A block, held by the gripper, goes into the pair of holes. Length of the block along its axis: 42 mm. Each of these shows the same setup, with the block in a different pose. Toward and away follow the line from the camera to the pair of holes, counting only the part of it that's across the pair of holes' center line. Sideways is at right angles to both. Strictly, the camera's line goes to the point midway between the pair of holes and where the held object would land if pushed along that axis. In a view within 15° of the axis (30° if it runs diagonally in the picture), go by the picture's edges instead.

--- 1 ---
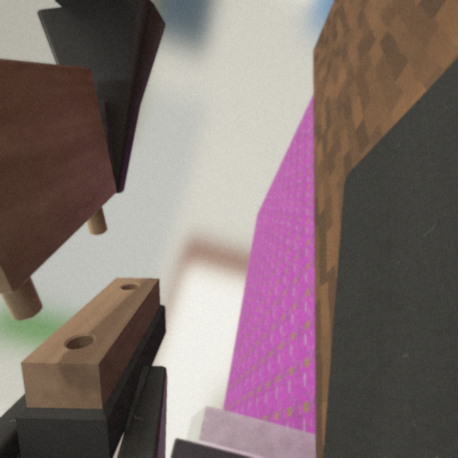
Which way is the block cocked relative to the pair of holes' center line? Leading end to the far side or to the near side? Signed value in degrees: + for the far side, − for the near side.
14
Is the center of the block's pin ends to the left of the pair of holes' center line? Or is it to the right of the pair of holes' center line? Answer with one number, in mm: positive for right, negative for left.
-8.2
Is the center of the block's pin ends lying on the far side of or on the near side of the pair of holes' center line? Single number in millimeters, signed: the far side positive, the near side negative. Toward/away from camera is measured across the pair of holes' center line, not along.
-7.7
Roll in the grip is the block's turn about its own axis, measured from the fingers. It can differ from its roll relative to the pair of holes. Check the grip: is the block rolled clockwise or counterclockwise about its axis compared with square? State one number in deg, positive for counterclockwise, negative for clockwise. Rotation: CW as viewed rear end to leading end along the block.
6
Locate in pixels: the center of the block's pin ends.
(71, 264)
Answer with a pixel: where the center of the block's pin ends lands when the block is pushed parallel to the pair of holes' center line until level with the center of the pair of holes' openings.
(77, 327)

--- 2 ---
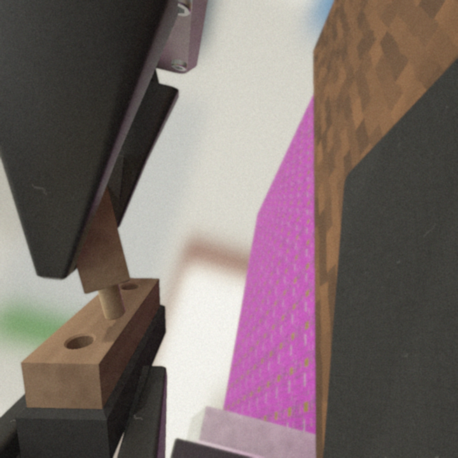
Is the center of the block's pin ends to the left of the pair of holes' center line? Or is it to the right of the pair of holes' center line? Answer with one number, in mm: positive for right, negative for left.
0.2
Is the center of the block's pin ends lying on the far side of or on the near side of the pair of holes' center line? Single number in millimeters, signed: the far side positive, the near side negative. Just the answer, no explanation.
4.8
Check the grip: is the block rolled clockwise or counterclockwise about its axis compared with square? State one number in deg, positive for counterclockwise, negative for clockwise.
19
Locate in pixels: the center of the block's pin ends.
(110, 296)
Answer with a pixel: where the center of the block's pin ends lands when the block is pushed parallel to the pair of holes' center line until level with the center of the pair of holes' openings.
(110, 301)

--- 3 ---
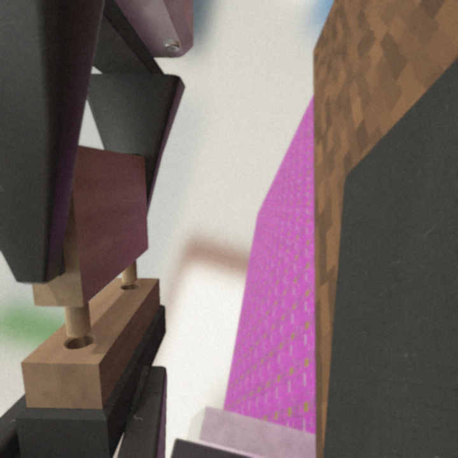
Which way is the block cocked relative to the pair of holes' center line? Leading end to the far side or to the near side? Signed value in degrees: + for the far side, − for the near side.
0
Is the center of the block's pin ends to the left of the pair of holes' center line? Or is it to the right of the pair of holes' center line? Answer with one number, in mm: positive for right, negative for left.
0.0
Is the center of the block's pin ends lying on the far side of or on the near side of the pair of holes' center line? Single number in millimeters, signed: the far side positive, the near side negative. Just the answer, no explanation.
0.0
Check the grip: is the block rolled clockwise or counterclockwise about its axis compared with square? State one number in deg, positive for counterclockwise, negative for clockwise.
0
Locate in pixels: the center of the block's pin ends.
(109, 302)
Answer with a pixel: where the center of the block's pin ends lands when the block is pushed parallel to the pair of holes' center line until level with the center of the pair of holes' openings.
(110, 308)

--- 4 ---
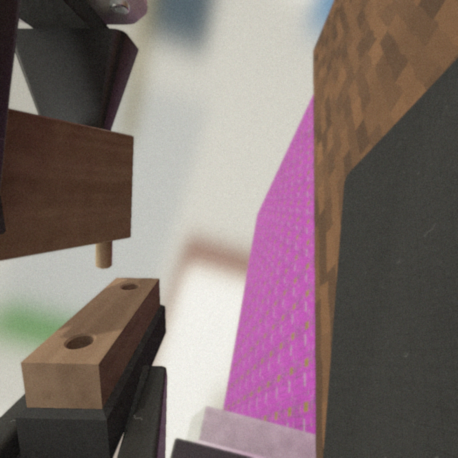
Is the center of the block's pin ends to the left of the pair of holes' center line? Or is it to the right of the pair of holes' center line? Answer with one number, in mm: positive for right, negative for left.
-13.6
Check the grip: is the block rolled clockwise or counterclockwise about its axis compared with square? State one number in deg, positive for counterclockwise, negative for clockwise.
-28
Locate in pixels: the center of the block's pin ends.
(52, 280)
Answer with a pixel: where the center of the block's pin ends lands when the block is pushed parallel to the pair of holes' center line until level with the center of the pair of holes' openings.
(55, 312)

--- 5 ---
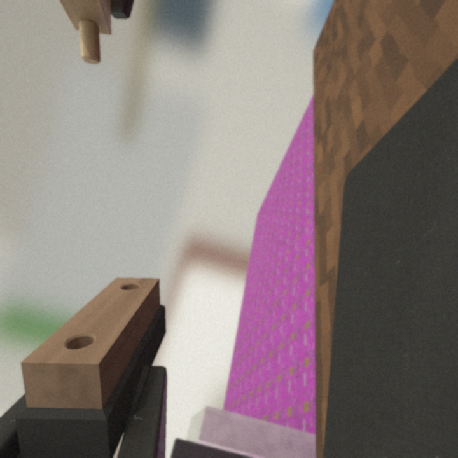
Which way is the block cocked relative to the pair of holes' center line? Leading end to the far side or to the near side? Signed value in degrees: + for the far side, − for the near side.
1
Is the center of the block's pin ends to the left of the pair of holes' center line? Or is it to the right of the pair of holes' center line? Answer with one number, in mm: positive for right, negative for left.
-2.9
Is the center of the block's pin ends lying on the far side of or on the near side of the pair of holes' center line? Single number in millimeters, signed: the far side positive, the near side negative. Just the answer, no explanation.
-4.8
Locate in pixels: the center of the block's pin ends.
(76, 35)
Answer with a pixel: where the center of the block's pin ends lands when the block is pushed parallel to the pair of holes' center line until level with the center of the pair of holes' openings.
(99, 317)

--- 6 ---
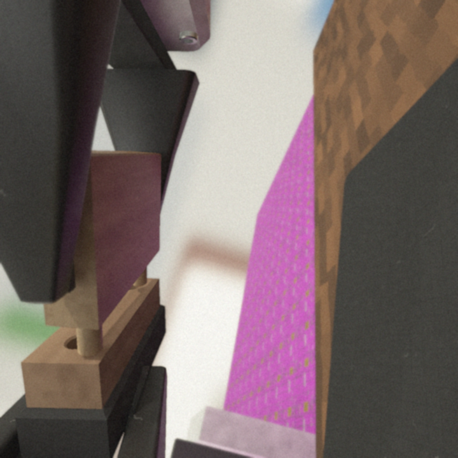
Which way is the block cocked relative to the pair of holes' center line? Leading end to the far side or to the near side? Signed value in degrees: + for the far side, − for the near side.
5
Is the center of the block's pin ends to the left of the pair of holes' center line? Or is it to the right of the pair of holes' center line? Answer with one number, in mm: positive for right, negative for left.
2.5
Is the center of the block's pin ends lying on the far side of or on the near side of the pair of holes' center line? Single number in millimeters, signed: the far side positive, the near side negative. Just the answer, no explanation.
-5.6
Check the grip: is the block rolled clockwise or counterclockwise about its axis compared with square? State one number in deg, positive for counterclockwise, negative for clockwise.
0
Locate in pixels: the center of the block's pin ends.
(120, 310)
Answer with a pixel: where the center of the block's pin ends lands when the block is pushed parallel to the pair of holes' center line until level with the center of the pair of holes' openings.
(120, 315)

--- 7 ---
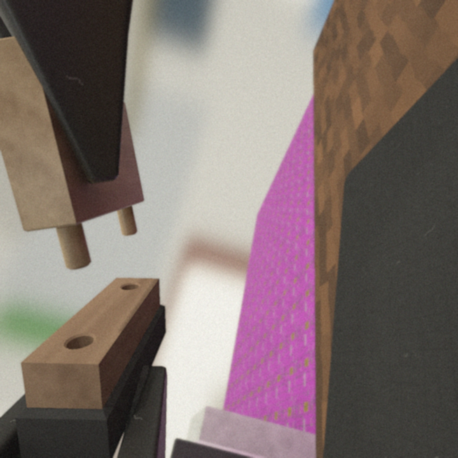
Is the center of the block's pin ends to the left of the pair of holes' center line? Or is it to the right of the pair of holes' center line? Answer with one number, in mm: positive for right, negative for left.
1.1
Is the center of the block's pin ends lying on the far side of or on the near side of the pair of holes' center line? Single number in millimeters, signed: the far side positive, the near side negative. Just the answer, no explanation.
-2.3
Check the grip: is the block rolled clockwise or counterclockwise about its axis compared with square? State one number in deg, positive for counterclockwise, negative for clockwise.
-31
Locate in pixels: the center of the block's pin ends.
(110, 247)
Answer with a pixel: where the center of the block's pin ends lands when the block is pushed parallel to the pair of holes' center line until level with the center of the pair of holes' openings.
(114, 311)

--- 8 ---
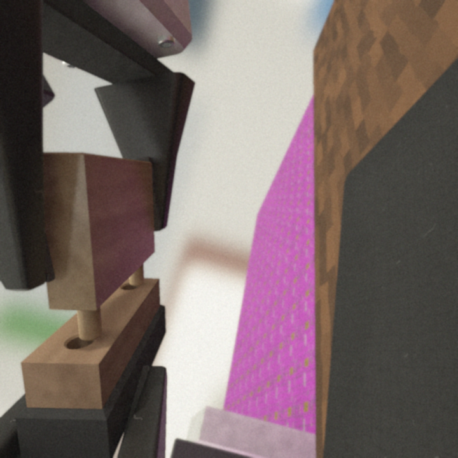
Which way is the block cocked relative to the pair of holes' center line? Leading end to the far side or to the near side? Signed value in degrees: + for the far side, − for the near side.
0
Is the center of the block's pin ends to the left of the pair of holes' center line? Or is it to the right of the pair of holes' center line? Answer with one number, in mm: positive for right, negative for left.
2.3
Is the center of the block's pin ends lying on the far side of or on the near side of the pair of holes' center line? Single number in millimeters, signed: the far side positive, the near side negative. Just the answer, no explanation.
0.7
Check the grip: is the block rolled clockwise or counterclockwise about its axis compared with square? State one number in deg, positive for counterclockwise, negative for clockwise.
12
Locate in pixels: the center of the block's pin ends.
(118, 305)
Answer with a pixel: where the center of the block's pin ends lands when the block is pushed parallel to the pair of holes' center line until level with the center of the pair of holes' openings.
(118, 305)
